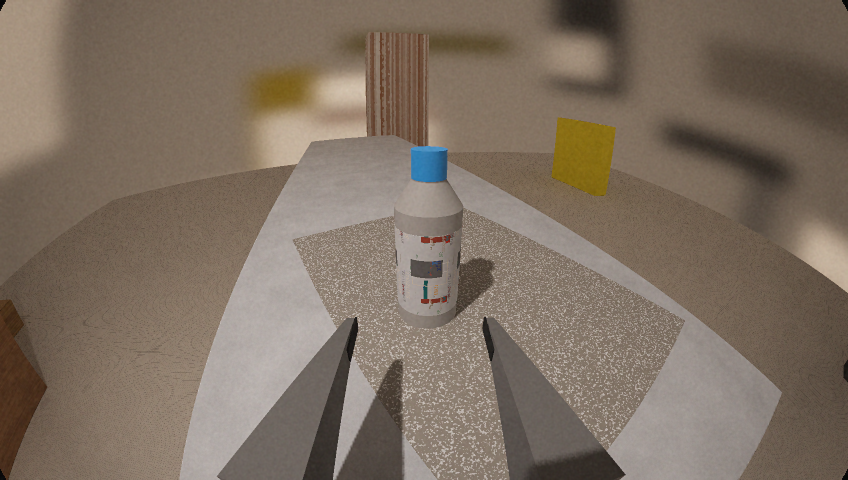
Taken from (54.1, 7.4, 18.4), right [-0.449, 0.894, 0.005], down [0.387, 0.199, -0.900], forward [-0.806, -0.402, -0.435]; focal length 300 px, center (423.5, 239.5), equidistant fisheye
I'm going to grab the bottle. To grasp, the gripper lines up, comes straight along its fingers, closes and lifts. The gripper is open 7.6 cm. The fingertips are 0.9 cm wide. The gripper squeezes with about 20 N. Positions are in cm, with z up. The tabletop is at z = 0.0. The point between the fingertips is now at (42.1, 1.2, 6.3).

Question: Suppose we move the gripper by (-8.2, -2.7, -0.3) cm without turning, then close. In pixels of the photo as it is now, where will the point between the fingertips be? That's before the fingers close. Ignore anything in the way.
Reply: (436, 259)

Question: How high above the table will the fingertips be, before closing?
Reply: 6.0 cm

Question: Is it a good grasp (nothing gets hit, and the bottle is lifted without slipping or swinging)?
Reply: Yes

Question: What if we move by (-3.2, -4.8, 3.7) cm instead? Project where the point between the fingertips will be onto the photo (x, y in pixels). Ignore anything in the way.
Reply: (379, 232)

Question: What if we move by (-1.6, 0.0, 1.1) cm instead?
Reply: (431, 295)

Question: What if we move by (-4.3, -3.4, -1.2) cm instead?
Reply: (407, 289)
